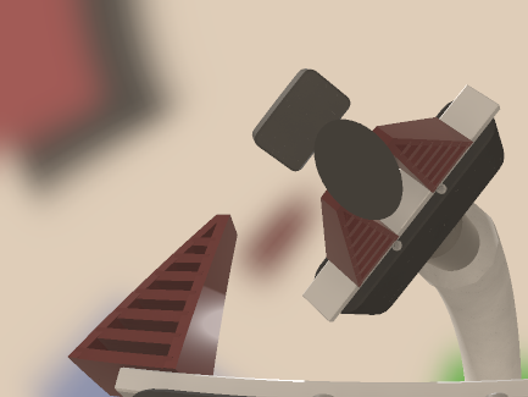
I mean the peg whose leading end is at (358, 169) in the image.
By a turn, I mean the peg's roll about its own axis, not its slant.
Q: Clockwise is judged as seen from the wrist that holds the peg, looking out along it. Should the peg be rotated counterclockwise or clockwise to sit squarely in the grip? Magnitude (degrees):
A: clockwise, 16.7°

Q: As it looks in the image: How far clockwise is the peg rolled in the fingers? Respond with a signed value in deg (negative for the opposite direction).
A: +16.7

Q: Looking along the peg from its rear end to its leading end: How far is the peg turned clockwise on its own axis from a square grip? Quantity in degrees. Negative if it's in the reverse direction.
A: -16.7

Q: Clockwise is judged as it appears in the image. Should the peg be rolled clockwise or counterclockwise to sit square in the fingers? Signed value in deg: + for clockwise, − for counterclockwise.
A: -16.7
